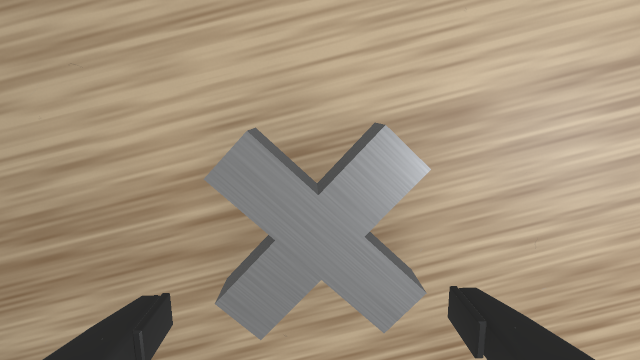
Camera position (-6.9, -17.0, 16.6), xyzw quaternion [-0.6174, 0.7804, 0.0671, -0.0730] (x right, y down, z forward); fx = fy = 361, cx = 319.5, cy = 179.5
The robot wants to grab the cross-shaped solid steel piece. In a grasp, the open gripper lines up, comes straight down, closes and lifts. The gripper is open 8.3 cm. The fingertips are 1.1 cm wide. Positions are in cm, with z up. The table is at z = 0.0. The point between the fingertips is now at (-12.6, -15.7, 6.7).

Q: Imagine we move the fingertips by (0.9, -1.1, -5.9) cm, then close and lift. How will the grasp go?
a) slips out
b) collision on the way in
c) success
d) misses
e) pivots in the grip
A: c

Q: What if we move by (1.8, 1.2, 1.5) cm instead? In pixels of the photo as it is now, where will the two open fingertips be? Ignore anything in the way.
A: (80, 288) and (412, 281)

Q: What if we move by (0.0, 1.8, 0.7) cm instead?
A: (101, 336) and (397, 328)
